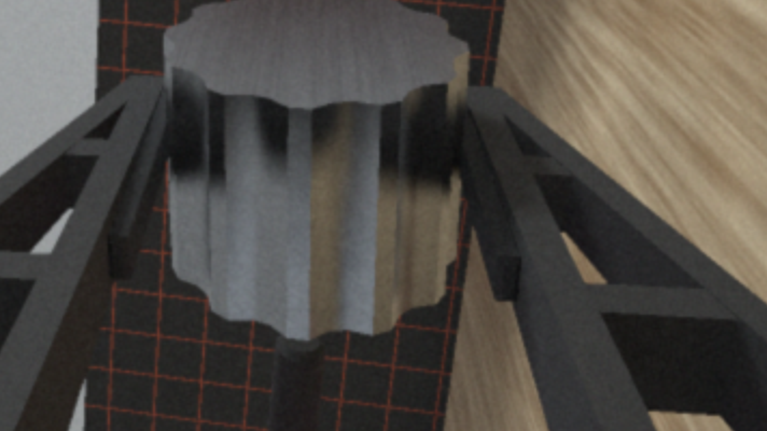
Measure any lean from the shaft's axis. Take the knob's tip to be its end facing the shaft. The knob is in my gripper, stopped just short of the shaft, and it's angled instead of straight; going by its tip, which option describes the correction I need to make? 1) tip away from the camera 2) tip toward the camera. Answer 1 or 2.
2
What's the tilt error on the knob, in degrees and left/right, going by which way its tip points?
4° right
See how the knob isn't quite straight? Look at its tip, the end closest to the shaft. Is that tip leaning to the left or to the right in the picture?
Right
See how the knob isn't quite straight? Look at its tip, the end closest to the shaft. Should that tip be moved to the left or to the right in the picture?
Left
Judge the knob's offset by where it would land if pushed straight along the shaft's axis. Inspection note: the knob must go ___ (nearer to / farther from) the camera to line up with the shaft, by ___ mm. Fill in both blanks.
Farther from, 4.1 mm
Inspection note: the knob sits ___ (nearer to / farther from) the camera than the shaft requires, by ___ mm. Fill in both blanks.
Nearer to, 4.1 mm
